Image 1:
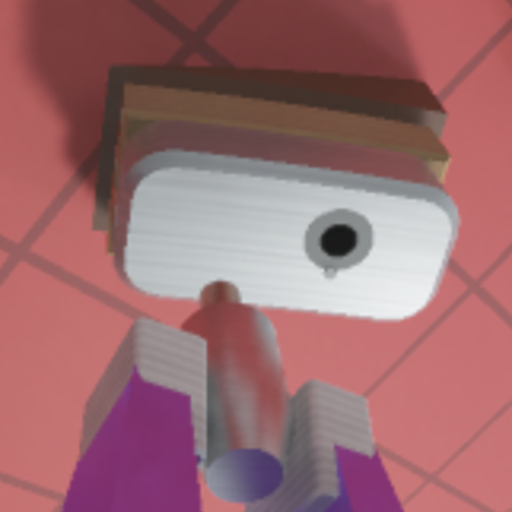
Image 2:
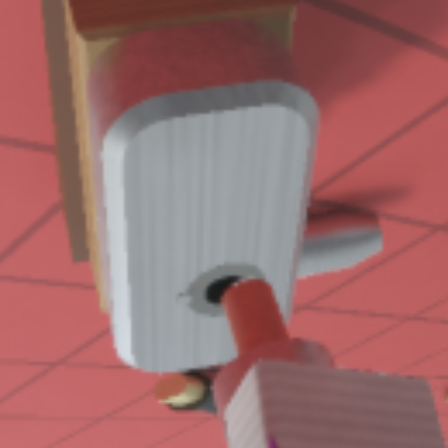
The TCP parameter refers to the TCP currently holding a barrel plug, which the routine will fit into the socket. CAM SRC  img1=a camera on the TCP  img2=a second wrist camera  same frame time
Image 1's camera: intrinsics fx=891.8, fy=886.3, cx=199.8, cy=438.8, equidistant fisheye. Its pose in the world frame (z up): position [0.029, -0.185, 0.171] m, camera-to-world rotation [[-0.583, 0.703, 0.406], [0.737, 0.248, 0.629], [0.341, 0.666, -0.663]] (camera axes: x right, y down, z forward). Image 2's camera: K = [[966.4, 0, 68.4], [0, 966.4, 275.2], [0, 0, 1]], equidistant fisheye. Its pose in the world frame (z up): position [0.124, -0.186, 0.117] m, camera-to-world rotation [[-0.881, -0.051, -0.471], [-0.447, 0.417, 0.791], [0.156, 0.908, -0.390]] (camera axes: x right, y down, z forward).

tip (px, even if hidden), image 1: (219, 294)
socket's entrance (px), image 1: (338, 240)
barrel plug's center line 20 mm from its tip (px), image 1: (232, 390)
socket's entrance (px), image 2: (226, 290)
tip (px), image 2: (245, 290)
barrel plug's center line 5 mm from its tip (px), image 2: (257, 327)
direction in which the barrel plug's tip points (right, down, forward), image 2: [-0.14, -0.76, 0.64]
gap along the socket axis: 15 mm
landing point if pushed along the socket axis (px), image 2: (212, 191)
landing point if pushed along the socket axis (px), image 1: (211, 239)
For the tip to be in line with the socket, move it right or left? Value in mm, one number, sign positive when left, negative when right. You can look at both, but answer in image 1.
-18
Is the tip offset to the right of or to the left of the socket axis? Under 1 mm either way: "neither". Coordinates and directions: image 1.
left
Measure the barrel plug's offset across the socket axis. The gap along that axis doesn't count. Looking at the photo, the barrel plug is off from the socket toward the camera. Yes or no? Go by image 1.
Yes
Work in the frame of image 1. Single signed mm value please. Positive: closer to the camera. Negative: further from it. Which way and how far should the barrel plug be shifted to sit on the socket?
-5
